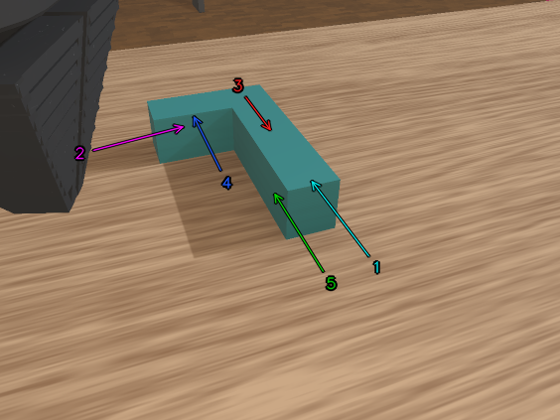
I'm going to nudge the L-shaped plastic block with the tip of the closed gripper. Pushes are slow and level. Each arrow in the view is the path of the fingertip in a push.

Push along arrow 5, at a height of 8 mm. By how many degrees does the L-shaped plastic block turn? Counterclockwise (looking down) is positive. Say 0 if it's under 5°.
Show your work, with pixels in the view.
The push goes from (323, 271) to (275, 194).
In the view, it goes mostly up.
The center of mass is at (246, 143). Projected to the push's height, it's at (246, 148).
The push's line passes through the center of mass.
Pushing up, through the center of mass, slides it with almost no turn.
Answer: 0
